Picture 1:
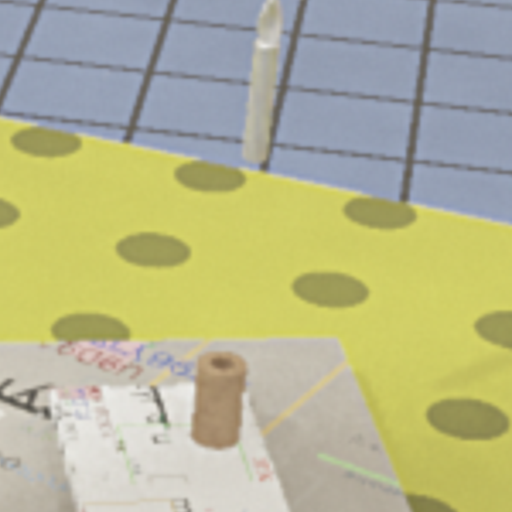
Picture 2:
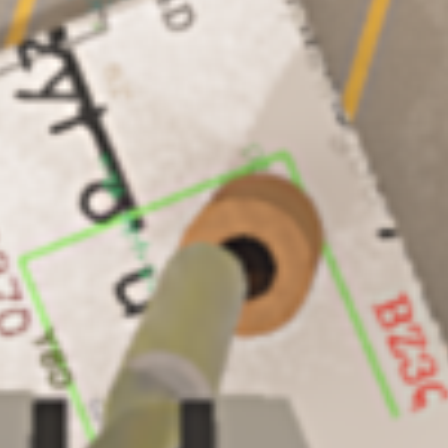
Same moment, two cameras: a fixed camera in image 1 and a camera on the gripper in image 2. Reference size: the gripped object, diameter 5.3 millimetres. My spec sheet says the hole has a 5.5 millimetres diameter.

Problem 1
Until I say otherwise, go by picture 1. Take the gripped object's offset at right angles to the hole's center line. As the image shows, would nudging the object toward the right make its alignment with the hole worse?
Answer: Yes
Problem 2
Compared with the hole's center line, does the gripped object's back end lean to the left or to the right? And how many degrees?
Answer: 1° right
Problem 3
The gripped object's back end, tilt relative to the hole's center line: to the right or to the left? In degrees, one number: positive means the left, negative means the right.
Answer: -1
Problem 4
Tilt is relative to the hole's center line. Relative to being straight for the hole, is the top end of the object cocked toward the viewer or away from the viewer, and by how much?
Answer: Toward the viewer, 3°
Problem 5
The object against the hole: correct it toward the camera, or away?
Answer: toward the camera
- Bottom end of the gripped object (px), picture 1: (254, 158)
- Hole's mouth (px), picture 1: (222, 363)
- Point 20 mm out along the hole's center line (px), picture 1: (229, 283)
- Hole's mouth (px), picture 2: (243, 267)
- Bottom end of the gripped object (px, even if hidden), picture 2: (203, 283)
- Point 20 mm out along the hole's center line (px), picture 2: (220, 309)
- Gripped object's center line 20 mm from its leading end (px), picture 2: (174, 365)
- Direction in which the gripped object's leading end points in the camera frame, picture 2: [0.16, 0.02, 0.99]
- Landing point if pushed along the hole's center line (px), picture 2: (262, 190)
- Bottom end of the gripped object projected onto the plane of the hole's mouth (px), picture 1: (235, 351)
